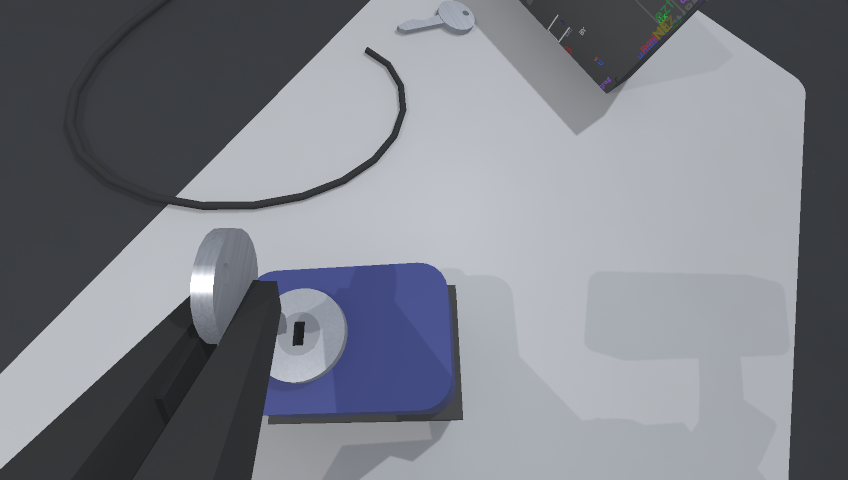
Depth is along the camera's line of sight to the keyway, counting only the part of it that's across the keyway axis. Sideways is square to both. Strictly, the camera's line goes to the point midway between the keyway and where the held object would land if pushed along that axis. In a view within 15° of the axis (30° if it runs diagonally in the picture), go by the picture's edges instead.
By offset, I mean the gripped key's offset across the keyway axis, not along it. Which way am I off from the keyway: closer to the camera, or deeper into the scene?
Deeper into the scene.
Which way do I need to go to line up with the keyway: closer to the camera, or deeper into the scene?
Closer to the camera.
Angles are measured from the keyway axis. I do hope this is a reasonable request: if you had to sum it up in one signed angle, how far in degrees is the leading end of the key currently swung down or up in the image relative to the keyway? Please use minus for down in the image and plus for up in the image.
-4°
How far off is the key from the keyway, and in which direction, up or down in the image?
1 mm down
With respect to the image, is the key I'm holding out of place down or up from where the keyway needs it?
down
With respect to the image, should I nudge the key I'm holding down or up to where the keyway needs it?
up
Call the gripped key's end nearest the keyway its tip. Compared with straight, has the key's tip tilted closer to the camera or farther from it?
Farther from the camera.
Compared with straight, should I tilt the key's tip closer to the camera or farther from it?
Closer to the camera.
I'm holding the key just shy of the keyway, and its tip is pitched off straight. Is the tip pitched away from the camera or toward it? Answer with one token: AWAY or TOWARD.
AWAY
